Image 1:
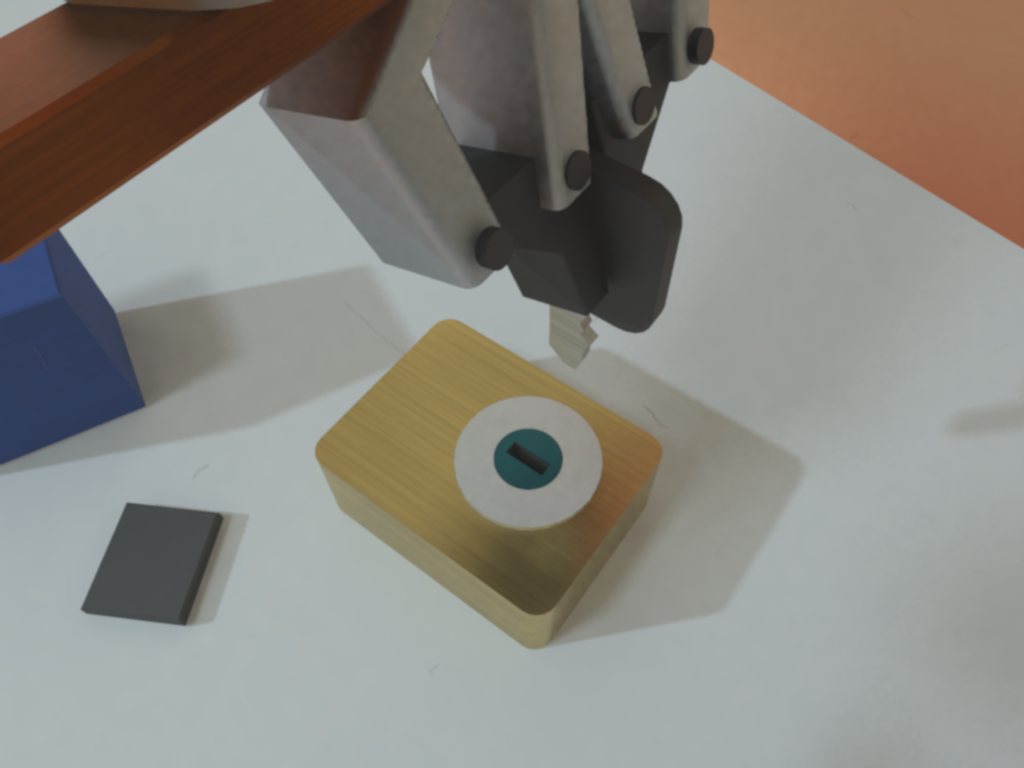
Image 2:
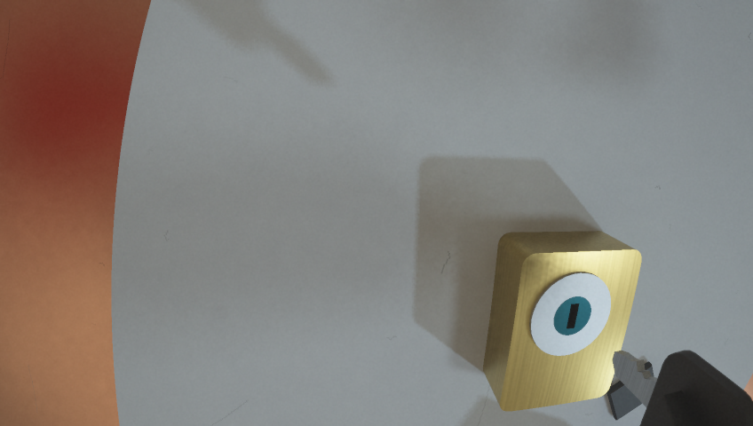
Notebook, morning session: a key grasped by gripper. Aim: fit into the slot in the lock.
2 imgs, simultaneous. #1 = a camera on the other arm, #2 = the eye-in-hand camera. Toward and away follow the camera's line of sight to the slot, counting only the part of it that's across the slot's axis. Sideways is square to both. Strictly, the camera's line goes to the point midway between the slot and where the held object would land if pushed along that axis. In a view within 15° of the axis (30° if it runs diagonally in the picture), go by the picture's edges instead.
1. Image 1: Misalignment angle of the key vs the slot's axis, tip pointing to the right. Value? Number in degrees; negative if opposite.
+1.3
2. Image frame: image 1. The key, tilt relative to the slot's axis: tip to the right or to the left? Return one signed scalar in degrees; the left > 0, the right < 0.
-1.3
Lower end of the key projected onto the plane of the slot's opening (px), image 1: (564, 455)
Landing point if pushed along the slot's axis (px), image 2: (562, 301)
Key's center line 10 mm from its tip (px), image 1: (575, 326)
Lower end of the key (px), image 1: (573, 360)
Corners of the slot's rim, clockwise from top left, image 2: (571, 304), (579, 303), (574, 328), (566, 328)
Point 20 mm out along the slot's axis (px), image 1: (529, 407)
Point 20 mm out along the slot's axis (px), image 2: (601, 345)
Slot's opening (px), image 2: (572, 316)
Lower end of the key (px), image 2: (616, 355)
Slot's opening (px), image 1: (528, 458)
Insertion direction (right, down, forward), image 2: [-0.05, -0.23, 0.97]
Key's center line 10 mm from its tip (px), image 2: (638, 375)
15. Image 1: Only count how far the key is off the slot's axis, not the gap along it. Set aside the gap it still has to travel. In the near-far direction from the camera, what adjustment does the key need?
Move it nearer the camera.
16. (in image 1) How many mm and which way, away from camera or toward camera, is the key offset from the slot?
1.1 mm away from the camera.
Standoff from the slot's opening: 34.1 mm
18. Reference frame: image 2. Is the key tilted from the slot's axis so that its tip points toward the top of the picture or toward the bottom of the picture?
Down
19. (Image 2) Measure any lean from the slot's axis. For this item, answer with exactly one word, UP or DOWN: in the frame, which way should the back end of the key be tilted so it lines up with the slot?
DOWN
